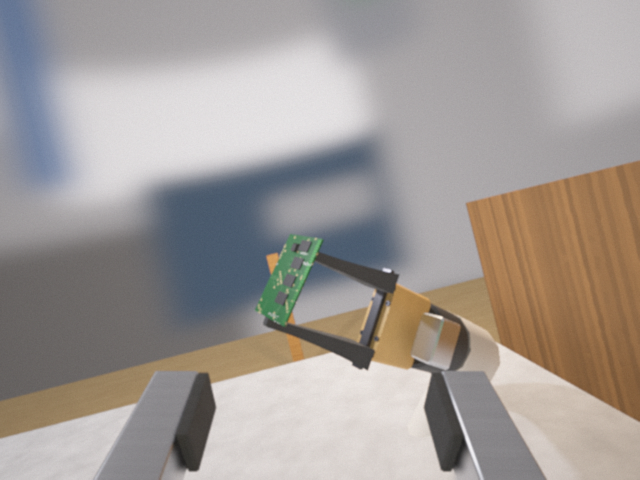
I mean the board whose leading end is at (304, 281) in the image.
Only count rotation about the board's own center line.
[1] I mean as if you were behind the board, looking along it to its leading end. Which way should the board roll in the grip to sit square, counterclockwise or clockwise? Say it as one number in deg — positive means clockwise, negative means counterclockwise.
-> 4.6

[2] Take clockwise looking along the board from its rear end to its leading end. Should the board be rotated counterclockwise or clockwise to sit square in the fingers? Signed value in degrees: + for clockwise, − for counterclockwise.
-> 4.6
